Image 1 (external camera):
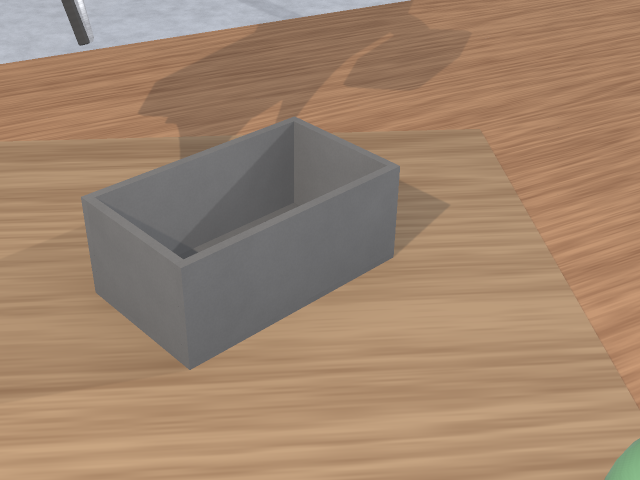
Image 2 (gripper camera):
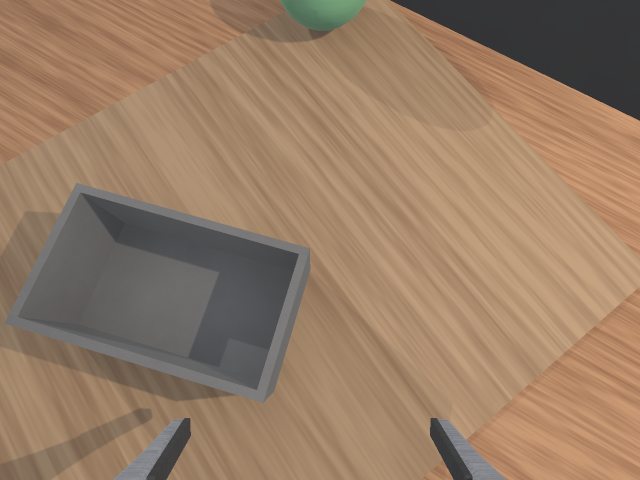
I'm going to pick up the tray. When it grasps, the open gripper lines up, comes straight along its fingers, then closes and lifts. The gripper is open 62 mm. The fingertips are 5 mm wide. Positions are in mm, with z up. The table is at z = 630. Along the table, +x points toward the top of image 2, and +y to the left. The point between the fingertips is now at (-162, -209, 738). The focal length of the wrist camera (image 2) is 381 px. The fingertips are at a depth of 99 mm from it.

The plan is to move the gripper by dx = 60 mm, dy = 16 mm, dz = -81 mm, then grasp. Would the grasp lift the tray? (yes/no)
yes

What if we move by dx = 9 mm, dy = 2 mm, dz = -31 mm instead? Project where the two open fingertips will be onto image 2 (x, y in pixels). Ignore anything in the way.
(215, 380) and (395, 380)

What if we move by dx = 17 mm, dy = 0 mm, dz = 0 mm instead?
(197, 357) and (424, 357)

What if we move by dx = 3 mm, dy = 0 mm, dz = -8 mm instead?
(201, 410) and (420, 410)

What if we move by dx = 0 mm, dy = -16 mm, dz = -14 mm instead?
(259, 417) and (468, 417)
